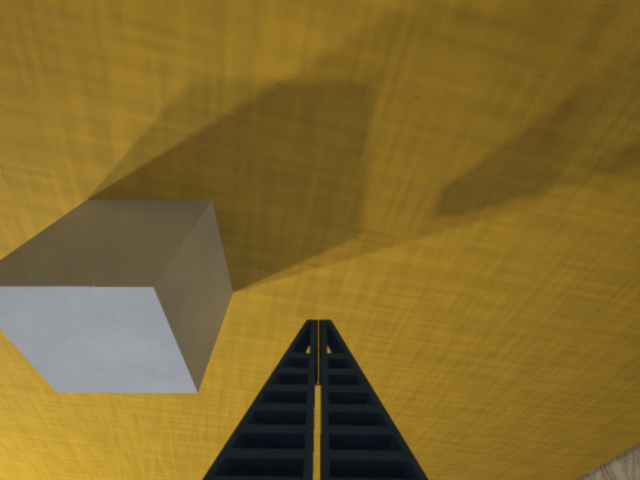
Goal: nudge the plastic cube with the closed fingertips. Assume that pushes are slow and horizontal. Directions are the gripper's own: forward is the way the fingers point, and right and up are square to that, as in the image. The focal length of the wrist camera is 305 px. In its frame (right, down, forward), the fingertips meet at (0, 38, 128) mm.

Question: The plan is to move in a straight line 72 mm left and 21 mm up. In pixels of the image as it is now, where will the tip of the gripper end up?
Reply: (130, 290)

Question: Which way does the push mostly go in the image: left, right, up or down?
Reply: left

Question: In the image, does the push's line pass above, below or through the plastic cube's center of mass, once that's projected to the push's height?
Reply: Above it

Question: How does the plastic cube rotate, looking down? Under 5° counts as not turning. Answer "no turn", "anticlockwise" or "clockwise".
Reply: anticlockwise

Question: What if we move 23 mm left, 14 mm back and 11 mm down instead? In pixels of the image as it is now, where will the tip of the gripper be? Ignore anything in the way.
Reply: (260, 375)

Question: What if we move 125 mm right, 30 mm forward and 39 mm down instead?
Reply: (536, 336)

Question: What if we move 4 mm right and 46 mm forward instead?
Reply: (327, 262)

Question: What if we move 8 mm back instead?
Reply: (318, 345)

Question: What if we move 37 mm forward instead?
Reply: (319, 273)

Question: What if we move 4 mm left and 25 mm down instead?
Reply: (310, 365)

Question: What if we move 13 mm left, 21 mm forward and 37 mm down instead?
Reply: (294, 342)

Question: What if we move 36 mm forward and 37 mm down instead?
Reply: (318, 323)
